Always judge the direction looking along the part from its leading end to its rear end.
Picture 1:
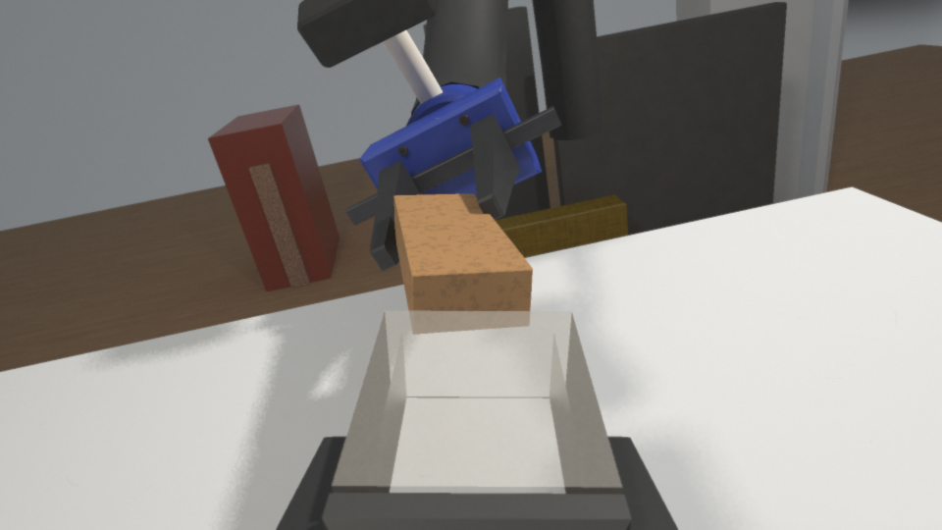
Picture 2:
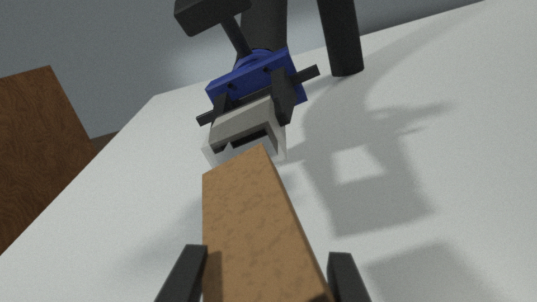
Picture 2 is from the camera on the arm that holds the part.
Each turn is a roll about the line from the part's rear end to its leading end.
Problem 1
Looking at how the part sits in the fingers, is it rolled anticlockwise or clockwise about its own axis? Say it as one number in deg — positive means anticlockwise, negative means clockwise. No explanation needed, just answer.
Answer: -29

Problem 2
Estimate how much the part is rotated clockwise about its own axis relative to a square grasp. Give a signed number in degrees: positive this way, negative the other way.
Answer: 29
